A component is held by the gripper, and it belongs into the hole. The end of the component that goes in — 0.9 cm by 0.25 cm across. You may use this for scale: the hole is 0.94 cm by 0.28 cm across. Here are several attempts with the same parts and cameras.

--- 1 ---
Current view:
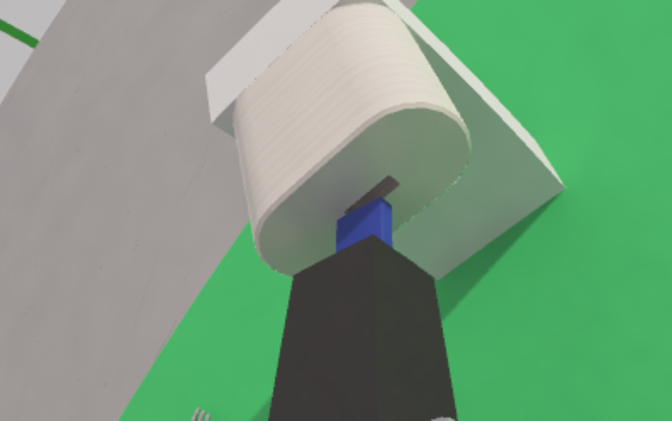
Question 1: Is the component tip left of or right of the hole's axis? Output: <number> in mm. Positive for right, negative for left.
-2
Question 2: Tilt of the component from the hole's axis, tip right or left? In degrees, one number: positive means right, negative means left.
15
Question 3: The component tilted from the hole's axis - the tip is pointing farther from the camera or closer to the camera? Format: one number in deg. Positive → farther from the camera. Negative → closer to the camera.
-8
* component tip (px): [363, 211]

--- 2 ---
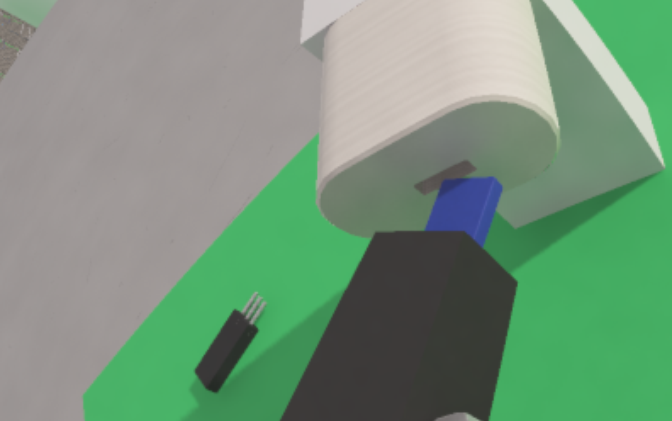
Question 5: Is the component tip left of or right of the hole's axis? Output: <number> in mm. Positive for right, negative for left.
4
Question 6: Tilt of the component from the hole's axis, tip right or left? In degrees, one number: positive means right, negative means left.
22
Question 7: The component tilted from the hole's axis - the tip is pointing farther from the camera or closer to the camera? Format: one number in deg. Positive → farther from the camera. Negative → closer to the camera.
-12
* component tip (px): [472, 182]

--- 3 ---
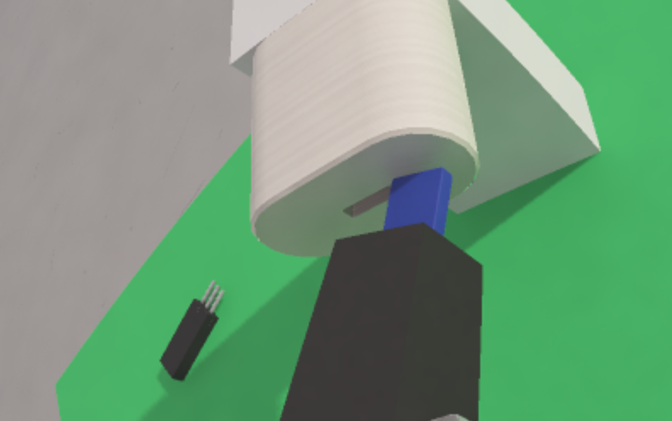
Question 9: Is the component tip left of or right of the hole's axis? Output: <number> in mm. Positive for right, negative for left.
8
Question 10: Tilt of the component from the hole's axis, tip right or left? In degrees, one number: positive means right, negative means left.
14
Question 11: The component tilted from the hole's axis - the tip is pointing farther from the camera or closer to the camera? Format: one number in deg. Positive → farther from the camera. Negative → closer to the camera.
-7
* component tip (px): [422, 176]
